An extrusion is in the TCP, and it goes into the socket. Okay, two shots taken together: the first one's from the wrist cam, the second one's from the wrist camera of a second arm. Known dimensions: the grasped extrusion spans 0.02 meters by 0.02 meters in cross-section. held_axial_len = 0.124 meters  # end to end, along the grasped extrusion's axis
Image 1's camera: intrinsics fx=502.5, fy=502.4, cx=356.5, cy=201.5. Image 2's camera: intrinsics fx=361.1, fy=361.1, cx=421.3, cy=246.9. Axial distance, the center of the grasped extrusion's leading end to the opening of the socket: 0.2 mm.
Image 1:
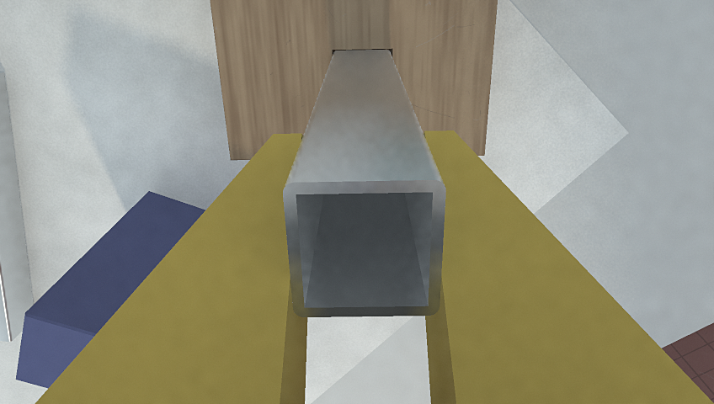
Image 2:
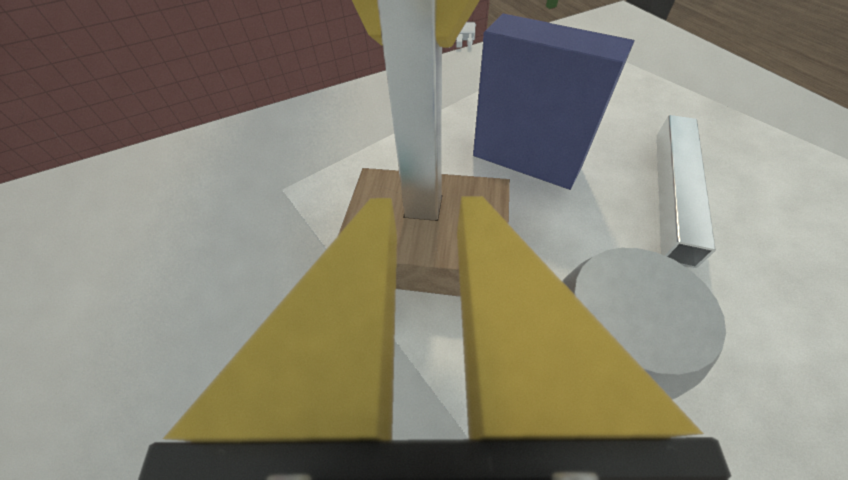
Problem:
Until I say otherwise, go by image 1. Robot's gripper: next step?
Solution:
It's lined up and straight, so push it straight in.
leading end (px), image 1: (362, 79)
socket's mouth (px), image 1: (362, 79)
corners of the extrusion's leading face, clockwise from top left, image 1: (333, 50), (390, 49), (390, 106), (335, 107)
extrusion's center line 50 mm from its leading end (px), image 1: (362, 113)
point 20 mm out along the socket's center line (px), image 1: (363, 90)
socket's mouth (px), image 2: (423, 206)
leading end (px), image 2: (423, 206)
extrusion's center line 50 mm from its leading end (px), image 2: (419, 137)
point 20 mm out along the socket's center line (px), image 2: (421, 182)
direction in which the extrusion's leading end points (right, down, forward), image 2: [0.04, 0.58, 0.81]
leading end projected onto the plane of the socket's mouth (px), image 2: (423, 206)
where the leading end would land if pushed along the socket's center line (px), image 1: (362, 79)

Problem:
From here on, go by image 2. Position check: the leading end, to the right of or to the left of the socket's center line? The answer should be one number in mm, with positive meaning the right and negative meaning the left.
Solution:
0.1
